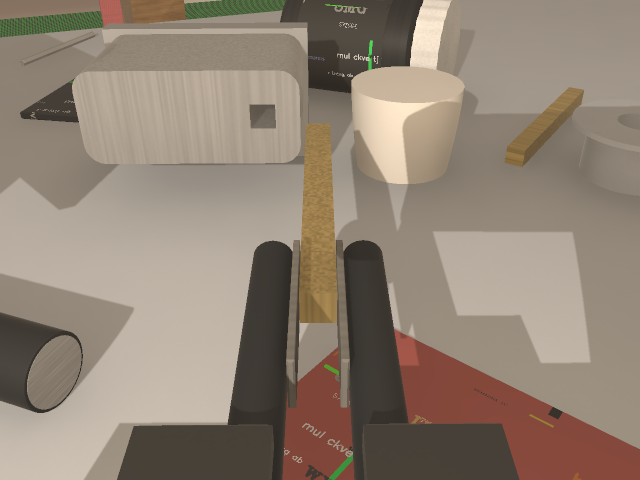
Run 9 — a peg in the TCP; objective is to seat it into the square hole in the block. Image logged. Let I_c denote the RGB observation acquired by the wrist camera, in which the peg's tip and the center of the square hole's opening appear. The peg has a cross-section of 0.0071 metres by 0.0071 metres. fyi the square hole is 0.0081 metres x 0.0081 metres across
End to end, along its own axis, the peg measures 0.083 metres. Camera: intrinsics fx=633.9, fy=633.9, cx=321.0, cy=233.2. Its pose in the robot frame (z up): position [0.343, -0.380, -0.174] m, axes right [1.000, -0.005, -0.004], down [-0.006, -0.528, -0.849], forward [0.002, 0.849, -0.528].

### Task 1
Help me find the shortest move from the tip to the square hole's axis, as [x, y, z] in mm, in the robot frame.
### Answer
[-17.6, 0.0, 0.5]

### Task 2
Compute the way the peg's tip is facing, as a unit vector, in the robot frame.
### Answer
[0.00, 1.00, 0.00]

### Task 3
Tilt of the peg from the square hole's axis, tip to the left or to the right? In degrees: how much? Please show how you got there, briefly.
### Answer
Tip at [318, 134]
50 mm back along its center line: [318, 218]
If it were straight, that would be at [318, 218]
The difference has a component of 0.0 px to the left
At about 4.27 px/mm, that's 0.0 / 4.27 = 0.0 mm
Its rear end leans asin(0.0 / 50) = 0° that way
=> 0°

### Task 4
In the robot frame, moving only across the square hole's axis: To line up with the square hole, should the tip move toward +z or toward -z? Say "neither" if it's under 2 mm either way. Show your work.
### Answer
Move to the right ≈ -17.5 mm, along [0.99, 0.00, -0.12]
Move away from the viewer ≈ 1.7 mm, along [-0.12, 0.00, -0.99]
z: -17.5 × -0.12 + 1.7 × -0.99 = 0.4 mm
=> neither

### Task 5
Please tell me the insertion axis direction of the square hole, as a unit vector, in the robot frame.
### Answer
[0.00, 1.00, 0.00]

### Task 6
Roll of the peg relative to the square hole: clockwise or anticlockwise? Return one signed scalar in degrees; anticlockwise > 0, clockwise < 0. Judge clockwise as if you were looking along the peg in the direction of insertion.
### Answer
0

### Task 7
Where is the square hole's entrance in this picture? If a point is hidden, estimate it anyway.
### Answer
[262, 116]

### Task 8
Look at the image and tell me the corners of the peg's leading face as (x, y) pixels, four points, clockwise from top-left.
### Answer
[306, 123], [330, 123], [329, 145], [306, 145]

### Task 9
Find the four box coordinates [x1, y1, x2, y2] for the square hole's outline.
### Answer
[249, 104, 276, 128]

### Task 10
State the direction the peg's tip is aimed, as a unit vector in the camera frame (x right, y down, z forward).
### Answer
[0.00, -0.53, 0.85]

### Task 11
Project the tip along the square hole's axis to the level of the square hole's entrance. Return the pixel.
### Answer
[318, 117]
